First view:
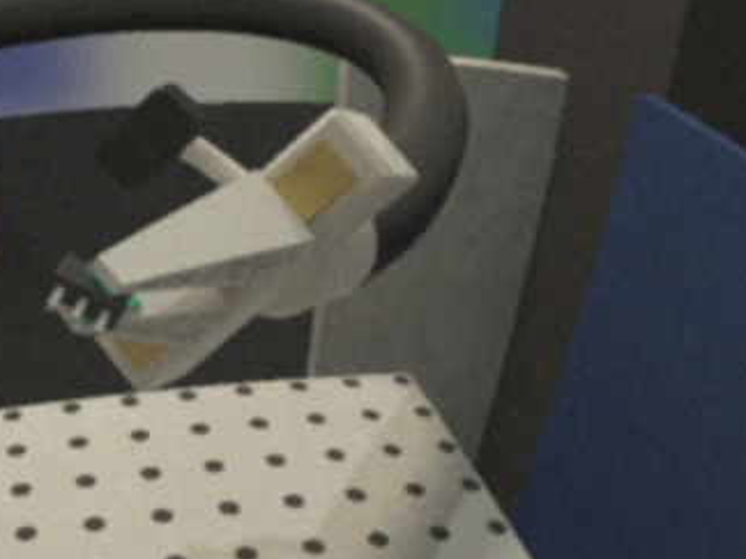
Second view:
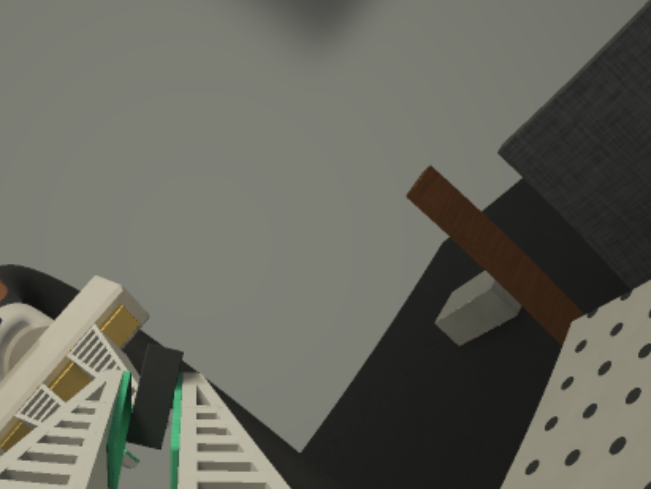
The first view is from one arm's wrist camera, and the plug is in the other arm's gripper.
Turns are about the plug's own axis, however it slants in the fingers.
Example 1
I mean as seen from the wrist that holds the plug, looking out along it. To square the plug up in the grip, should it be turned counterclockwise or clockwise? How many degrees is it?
11 degrees counterclockwise
